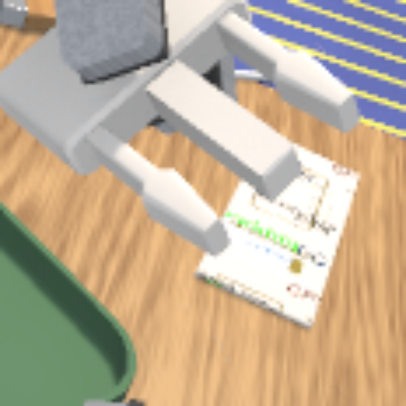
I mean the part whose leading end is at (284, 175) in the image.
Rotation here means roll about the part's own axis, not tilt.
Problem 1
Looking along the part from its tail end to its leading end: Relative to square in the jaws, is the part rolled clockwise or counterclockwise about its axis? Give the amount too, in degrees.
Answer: Counterclockwise, 18°

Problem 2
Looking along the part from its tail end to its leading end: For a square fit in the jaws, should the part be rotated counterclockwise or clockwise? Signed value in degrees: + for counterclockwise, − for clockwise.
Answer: -18
